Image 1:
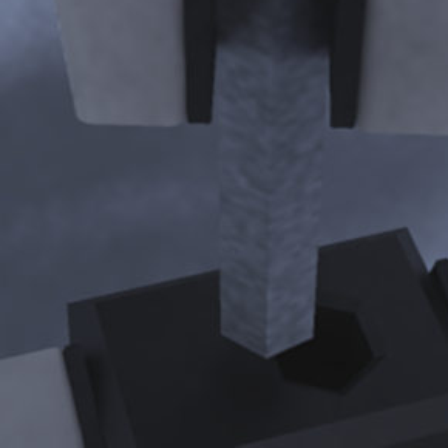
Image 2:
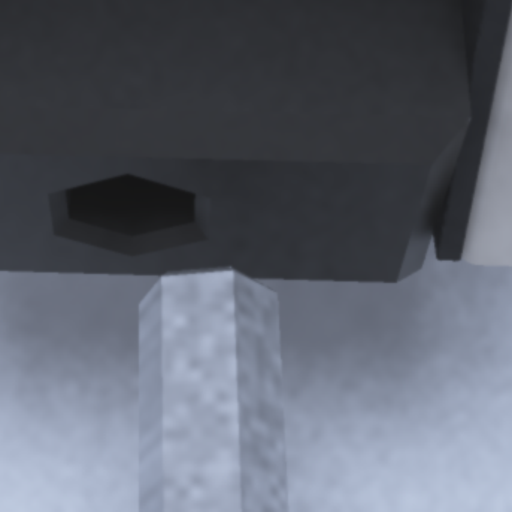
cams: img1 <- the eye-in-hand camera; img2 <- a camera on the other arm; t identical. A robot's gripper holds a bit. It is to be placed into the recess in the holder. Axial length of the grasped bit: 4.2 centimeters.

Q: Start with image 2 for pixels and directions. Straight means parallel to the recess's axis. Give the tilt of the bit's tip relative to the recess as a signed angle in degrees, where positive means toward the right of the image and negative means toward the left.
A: -2°
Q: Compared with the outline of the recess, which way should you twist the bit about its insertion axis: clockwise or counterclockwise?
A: Twist it counterclockwise.
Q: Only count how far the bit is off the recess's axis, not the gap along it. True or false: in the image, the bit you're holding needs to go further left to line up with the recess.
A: True
